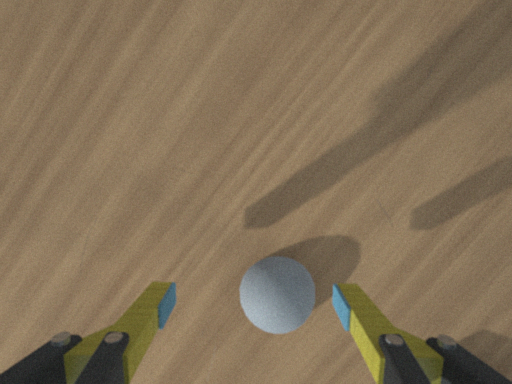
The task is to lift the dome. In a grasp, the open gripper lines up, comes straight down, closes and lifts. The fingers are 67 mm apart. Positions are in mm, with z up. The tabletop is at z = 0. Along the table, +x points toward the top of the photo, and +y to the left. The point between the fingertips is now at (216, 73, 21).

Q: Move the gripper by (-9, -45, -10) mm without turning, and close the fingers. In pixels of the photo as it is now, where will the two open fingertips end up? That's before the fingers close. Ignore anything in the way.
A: (279, 298) and (422, 299)

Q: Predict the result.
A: A finger hits the dome on the way in.
